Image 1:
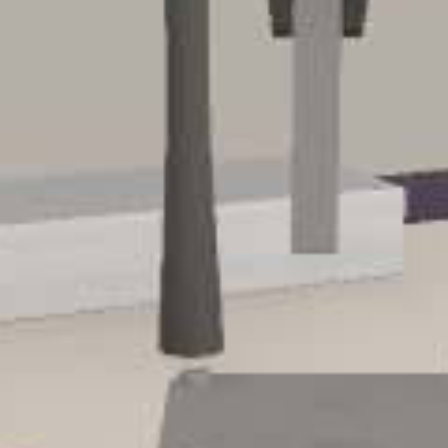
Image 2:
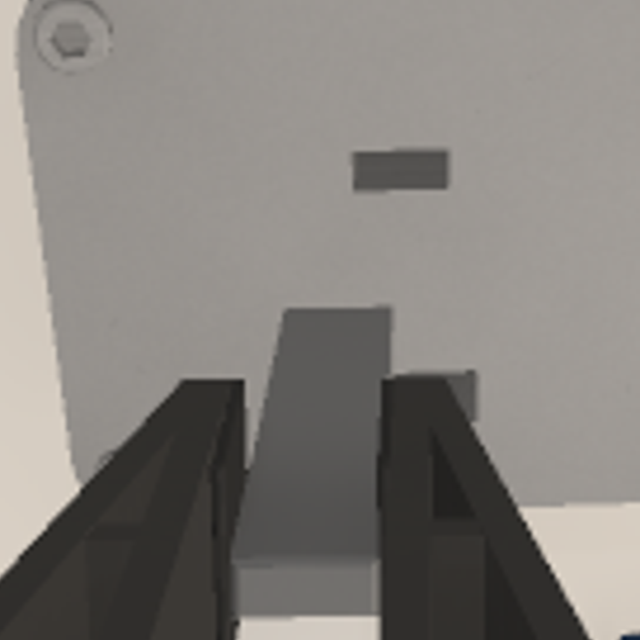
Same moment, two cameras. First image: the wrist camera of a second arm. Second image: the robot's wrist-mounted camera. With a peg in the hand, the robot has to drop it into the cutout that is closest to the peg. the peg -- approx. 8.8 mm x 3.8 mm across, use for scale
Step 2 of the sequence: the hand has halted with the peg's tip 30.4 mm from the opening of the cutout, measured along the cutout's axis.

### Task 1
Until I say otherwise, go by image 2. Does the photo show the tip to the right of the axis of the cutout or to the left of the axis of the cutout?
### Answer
Left
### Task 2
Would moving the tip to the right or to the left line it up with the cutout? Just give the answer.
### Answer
Right
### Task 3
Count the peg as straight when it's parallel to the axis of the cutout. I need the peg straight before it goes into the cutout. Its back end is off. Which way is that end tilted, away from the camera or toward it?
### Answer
Toward the camera.
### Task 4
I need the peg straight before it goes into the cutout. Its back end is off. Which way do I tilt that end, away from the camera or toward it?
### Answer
Away from the camera.
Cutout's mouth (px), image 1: [335, 403]
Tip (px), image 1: [313, 253]
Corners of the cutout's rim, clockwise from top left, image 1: [312, 400], [357, 400], [358, 407], [312, 406]
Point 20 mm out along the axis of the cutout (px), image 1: [337, 306]
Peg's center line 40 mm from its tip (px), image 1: [317, 33]
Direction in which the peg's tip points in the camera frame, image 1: [0.00, 0.97, 0.25]
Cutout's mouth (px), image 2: [400, 170]
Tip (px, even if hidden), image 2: [339, 328]
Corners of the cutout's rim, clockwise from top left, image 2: [350, 152], [448, 148], [450, 188], [353, 192]
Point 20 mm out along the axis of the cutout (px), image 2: [399, 264]
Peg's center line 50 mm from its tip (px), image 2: [309, 554]
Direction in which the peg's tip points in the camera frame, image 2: [-0.03, -0.32, 0.95]
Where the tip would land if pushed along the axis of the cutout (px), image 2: [348, 176]
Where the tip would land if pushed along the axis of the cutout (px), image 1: [310, 404]
